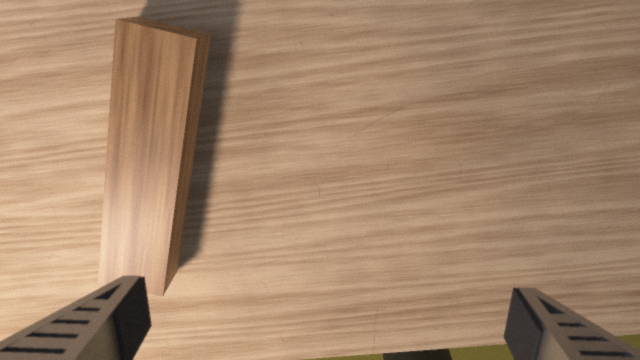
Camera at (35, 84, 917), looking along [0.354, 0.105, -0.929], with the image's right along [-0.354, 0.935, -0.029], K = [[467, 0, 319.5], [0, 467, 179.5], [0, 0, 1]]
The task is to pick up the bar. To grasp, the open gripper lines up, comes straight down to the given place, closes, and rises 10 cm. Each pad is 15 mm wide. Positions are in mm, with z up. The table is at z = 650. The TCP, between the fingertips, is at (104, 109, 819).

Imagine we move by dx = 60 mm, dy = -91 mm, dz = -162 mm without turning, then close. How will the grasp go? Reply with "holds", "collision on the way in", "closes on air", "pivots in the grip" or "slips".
holds
